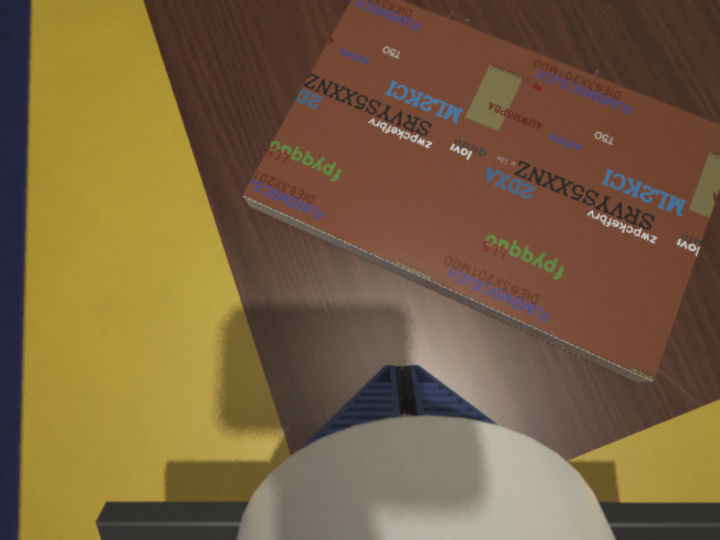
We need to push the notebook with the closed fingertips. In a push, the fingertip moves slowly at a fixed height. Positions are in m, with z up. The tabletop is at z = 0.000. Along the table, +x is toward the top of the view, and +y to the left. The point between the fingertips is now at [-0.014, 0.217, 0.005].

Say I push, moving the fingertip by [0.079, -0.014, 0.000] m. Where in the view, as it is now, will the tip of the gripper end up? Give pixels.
[438, 136]

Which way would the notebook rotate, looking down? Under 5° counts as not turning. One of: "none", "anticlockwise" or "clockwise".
clockwise
